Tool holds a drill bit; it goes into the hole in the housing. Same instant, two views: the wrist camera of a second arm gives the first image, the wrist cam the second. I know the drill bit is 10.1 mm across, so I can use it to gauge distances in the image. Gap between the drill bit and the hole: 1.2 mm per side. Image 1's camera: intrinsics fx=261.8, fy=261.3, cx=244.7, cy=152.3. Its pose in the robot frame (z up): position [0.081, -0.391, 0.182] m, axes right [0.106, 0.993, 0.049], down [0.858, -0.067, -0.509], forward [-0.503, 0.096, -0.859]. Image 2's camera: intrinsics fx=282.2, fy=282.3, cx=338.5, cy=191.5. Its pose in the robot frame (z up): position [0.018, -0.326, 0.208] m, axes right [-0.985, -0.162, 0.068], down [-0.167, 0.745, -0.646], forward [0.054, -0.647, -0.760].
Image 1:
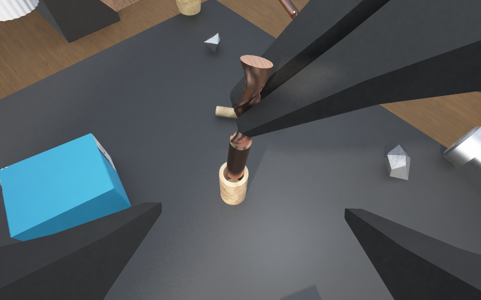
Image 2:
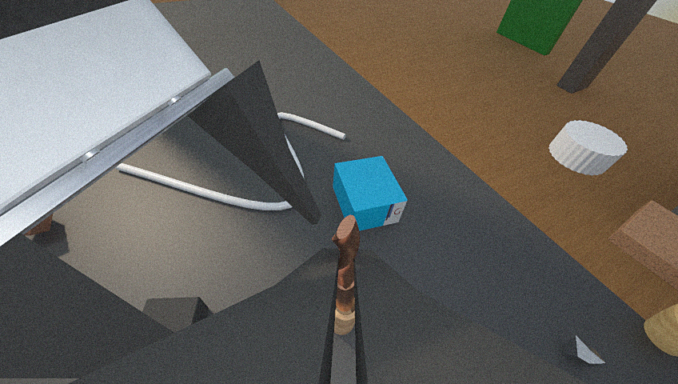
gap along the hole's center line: 2.9 mm
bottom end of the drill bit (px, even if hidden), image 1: [234, 171]
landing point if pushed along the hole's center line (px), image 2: [344, 304]
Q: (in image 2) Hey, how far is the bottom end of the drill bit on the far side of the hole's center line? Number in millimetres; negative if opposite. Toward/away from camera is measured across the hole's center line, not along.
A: -0.5
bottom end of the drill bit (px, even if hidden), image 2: [344, 302]
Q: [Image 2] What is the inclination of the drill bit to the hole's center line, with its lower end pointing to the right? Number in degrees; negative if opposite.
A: +3.7
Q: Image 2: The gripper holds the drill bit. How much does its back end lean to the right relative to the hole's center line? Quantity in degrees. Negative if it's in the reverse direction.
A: -3.7
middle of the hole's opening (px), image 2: [345, 304]
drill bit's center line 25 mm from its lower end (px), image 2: [344, 287]
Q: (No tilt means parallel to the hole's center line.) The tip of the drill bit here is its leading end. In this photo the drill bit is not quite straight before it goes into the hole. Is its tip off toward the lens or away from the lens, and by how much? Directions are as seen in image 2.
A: Away from the lens, 3.7°
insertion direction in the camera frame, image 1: [-0.05, 0.51, 0.86]
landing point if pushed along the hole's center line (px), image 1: [234, 173]
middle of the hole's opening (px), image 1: [233, 172]
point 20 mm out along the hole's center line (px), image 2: [348, 290]
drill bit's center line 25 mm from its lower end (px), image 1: [238, 152]
